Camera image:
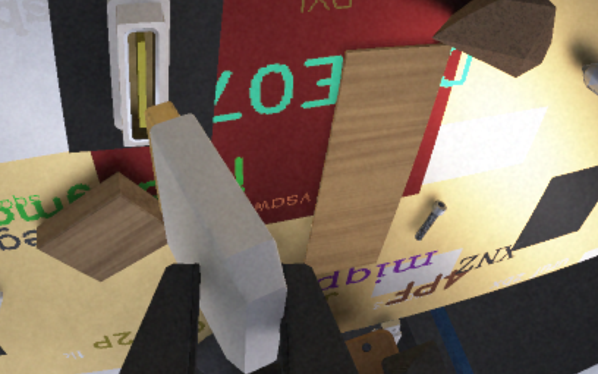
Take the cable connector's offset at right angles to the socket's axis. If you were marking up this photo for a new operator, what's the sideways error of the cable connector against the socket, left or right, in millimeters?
Right, 3 mm
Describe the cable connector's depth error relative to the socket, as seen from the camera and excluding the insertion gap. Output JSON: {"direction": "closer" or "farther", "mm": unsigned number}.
{"direction": "farther", "mm": 3}
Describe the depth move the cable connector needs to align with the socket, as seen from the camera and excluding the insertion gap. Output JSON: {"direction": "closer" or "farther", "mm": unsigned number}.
{"direction": "closer", "mm": 3}
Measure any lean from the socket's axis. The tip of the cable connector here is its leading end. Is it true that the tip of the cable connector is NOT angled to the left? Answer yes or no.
no
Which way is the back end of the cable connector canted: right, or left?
It's canted right.
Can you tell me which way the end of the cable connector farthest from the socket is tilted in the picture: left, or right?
Right
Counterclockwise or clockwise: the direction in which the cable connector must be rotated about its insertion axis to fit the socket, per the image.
clockwise
